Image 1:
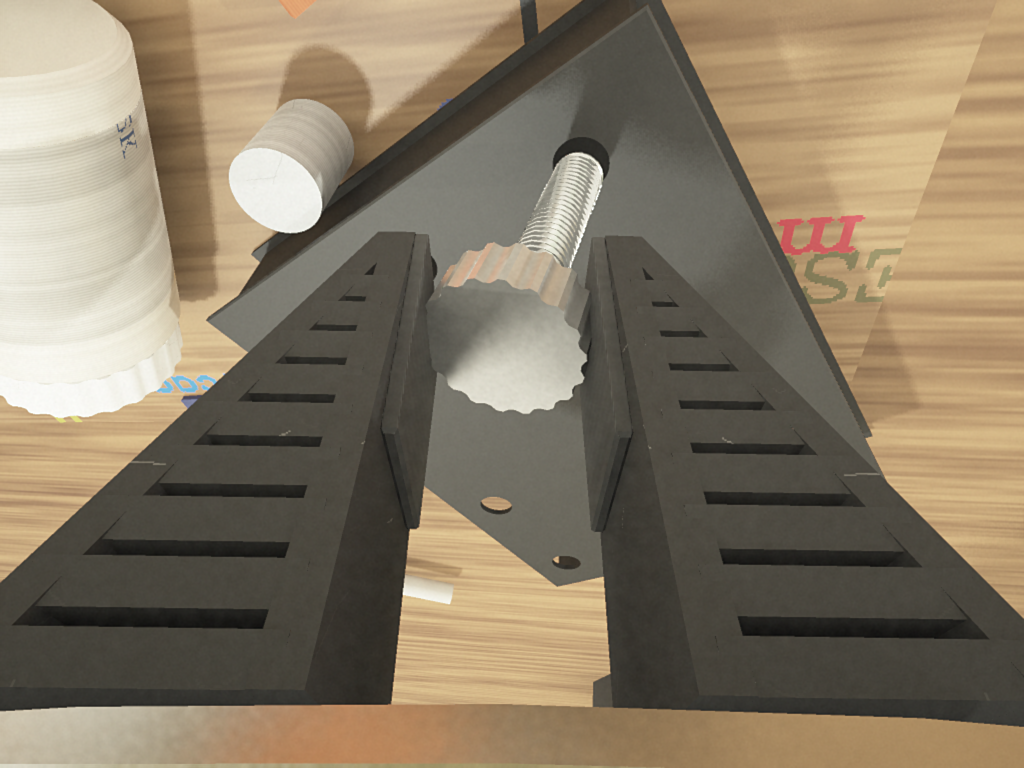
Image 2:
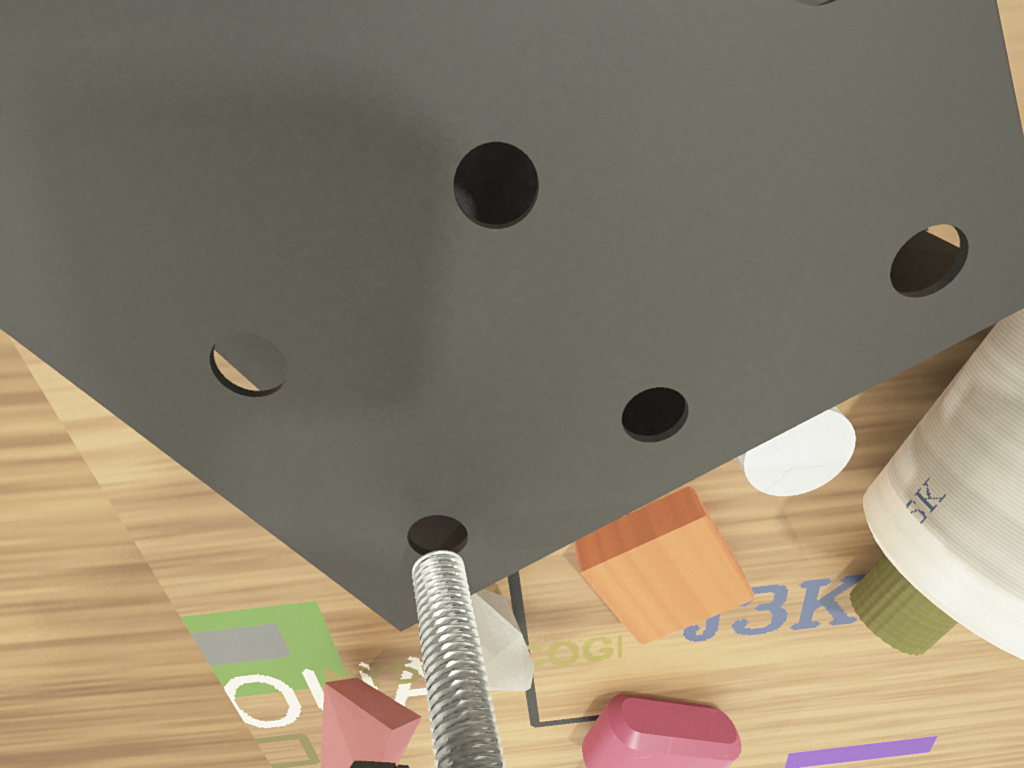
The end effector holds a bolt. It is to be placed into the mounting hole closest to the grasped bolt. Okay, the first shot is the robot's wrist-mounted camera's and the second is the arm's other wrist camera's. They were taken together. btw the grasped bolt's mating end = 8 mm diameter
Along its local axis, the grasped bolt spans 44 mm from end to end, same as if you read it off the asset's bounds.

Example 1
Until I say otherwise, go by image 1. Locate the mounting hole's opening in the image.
(580, 164)

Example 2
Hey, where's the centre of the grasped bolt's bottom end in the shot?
(579, 175)

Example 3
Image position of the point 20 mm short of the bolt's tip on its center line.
(550, 239)

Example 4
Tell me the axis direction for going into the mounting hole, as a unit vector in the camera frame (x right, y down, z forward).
[0.11, -0.72, 0.68]

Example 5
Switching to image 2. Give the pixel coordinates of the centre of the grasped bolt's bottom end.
(437, 566)

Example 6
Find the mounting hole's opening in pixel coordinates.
(437, 537)

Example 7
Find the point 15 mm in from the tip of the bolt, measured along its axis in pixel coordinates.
(452, 657)

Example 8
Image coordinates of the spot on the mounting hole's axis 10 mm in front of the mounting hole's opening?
(434, 588)

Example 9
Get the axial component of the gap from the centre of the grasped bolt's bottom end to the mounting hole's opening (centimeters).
0.52

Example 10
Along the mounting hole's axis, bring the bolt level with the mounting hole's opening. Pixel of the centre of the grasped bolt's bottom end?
(439, 540)

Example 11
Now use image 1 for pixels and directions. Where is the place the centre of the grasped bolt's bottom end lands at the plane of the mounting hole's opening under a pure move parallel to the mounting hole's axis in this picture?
(580, 160)

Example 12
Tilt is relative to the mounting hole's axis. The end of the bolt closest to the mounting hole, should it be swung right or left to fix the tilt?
It should be swung left.

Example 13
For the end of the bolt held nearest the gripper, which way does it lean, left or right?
left

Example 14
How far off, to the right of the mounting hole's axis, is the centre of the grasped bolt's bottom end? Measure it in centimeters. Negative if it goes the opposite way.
-0.02

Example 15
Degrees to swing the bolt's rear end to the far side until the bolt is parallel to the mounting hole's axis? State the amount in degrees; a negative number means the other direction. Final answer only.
3

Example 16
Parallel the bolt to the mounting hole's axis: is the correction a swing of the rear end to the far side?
yes

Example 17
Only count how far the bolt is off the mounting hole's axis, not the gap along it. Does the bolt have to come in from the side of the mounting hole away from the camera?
No
